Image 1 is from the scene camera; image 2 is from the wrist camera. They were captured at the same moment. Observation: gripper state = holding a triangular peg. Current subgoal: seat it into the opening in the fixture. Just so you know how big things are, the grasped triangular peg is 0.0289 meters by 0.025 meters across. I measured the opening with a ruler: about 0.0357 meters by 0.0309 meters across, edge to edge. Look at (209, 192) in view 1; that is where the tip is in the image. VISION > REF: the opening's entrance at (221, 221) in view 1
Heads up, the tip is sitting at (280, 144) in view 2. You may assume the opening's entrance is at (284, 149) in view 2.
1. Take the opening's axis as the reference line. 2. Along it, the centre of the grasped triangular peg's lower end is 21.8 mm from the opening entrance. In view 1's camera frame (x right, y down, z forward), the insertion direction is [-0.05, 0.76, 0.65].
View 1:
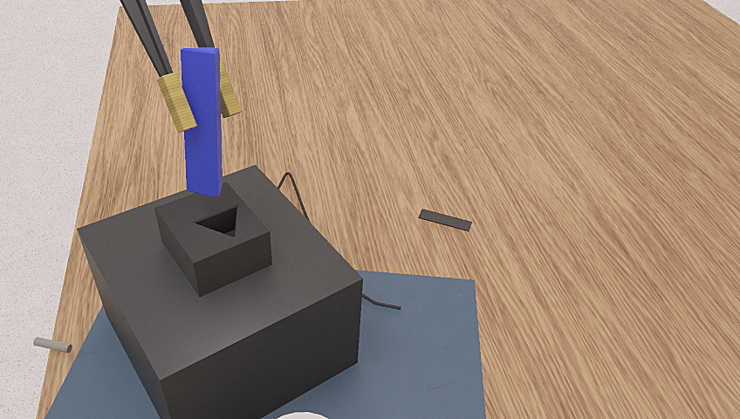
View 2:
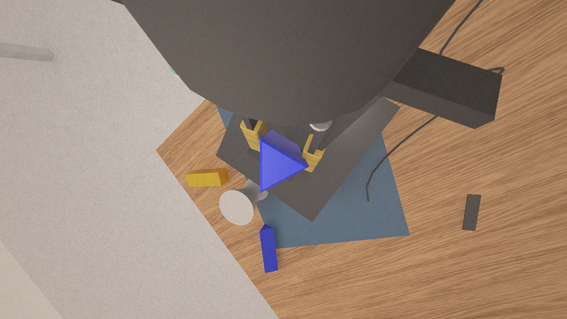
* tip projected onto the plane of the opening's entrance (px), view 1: (212, 213)
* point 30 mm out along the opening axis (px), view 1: (217, 190)

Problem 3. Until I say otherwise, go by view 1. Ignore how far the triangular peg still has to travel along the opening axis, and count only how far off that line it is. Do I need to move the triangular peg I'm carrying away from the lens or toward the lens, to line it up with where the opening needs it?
I need to move it toward the lens.

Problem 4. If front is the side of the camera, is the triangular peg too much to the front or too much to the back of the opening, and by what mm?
Too much to the back, 10.2 mm.
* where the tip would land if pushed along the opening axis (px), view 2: (287, 139)

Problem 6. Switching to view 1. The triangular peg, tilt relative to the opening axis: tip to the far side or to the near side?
near side
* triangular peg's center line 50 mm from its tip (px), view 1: (207, 126)
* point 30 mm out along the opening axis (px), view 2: (274, 157)

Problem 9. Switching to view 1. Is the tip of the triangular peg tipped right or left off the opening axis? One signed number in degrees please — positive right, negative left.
-6

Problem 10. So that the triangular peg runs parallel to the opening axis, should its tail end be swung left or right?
left
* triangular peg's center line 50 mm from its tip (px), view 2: (279, 151)
